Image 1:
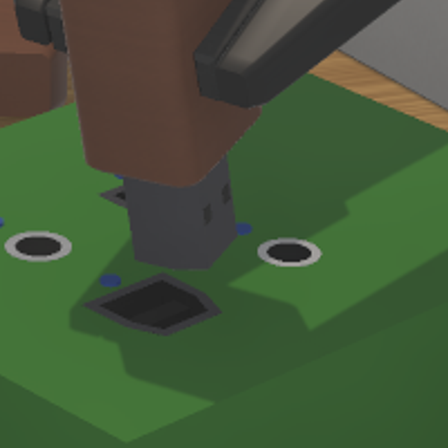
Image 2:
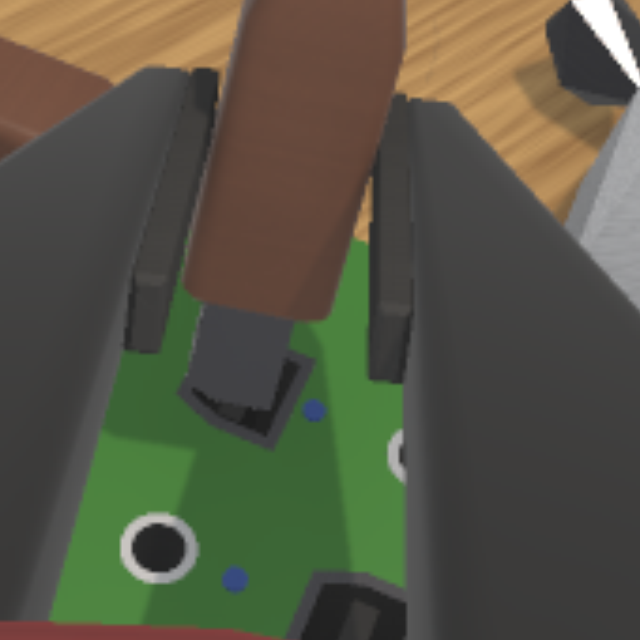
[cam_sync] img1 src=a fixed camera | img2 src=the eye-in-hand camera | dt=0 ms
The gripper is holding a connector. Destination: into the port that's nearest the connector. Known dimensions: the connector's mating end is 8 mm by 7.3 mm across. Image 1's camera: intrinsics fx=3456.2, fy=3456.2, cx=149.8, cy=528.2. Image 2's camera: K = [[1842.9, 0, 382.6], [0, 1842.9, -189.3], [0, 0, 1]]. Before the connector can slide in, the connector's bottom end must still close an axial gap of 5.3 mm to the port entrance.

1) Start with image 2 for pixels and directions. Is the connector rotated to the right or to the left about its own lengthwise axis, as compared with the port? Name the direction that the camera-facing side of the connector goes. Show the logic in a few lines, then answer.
Across its bottom, its midline runs from [188, 363] to [273, 380]
Matched to the port, that would run from [191, 355] to [270, 388]
So it's rolled about 16° to the right
=> Right
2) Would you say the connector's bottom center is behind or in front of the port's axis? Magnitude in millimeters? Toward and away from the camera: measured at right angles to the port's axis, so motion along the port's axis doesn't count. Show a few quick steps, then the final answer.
Image 2: bottom at [231, 371], port at [243, 383]
Image 1: bottom at [189, 247], port at [158, 306]
Let g be the gap along the axis, d the offset away from image 2's camera, and s the offset to the right in image 2
s ≈ -1.3 mm
In image 2 it looks 0.7 mm out along the axis: 0.61 g + 0.79 d = 0.7
In image 1 it looks 5.7 mm out along the axis: 0.89 g - 0.38 d + 0.24 s = 5.7
Solving: g = 5.4 mm, d = -3.3 mm
=> In front, 3.3 mm
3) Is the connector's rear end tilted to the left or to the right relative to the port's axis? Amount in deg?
Right, 2°
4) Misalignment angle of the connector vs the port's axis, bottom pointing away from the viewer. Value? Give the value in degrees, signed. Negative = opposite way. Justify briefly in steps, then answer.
If it were straight, the connector would be seen about 38° from end-on
It's seen about 50° from end-on
Its rear end leans 50 - 38 = 12° away from the viewer, so its bottom points toward the viewer
=> -12
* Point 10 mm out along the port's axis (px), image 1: [161, 210]
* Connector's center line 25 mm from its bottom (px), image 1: [157, 18]
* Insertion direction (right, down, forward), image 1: [-0.02, 0.86, 0.51]
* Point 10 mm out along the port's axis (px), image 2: [259, 309]
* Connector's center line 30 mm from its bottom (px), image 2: [308, 75]
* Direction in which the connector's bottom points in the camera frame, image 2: [-0.23, 0.89, 0.39]
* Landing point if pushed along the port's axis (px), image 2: [223, 410]
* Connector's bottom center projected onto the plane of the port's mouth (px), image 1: [188, 297]
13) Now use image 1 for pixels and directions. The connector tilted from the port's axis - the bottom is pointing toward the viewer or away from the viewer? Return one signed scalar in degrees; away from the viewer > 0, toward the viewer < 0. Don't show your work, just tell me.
9
